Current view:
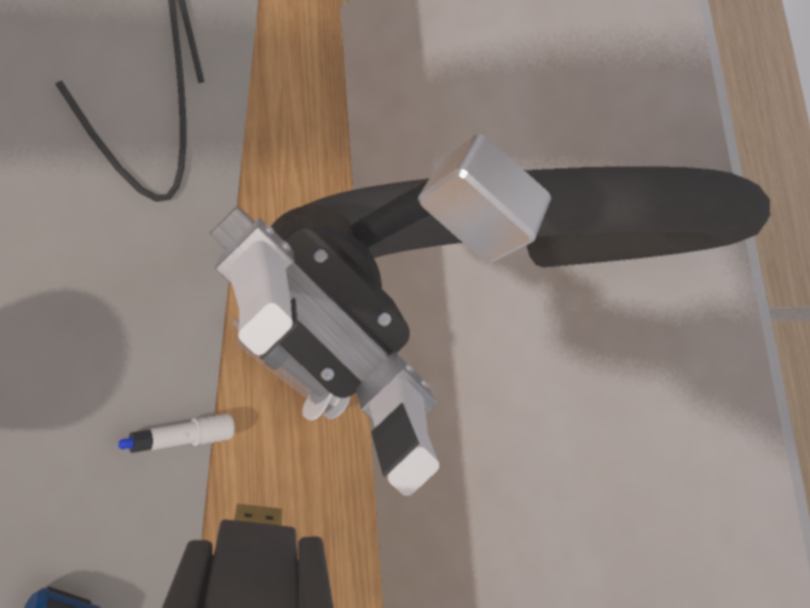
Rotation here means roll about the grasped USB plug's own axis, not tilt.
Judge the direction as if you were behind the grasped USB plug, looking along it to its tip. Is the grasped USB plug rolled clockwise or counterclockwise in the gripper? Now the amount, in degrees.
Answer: clockwise, 9°
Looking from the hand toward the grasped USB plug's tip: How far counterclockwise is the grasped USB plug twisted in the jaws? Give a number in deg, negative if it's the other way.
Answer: -9
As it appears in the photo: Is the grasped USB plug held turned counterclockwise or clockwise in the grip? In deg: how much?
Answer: clockwise, 9°
